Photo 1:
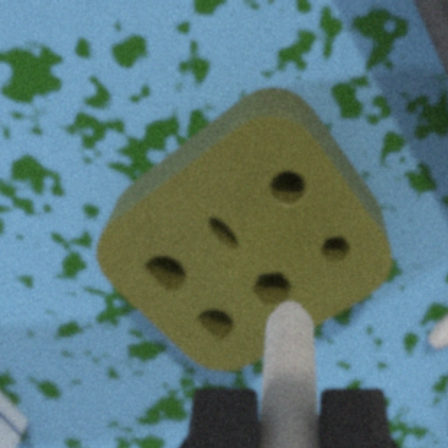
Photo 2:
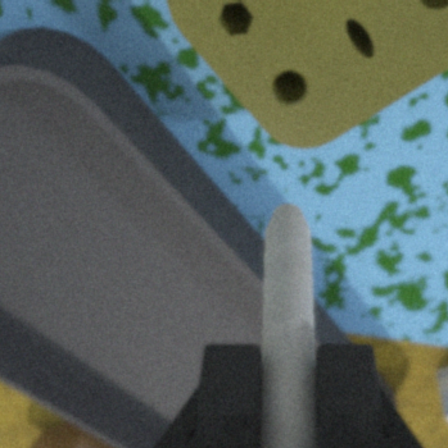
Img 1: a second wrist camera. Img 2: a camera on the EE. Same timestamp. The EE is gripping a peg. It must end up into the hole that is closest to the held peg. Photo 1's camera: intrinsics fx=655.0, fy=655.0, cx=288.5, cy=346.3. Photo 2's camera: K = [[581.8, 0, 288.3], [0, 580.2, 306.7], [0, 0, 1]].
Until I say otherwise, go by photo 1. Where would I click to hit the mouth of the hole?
(288, 188)
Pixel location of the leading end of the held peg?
(289, 314)
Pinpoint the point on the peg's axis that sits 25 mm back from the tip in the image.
(289, 429)
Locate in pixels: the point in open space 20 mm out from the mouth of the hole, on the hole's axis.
(287, 243)
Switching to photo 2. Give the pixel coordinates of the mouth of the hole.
(289, 88)
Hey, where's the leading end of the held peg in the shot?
(287, 213)
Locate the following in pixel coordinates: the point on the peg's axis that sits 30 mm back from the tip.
(288, 415)
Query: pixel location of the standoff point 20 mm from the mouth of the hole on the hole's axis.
(290, 150)
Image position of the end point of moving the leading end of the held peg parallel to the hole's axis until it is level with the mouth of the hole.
(287, 81)
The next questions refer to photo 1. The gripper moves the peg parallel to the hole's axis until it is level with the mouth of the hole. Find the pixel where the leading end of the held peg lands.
(290, 195)
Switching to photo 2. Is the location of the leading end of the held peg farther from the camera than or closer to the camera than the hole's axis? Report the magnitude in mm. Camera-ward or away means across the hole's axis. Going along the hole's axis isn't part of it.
Closer, 1.2 mm
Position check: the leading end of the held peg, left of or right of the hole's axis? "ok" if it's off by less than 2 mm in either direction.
ok
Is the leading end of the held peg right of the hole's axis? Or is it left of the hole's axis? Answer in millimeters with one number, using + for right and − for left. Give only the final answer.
-0.4
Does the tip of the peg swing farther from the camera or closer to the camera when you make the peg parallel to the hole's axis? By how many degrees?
Farther, 7°
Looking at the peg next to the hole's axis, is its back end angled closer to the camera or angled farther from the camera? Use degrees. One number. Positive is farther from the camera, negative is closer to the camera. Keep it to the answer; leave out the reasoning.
7
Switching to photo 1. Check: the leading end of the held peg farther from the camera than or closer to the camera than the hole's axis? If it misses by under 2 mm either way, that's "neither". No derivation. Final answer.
neither
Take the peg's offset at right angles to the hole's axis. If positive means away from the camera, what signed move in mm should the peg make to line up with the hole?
-1.2 mm
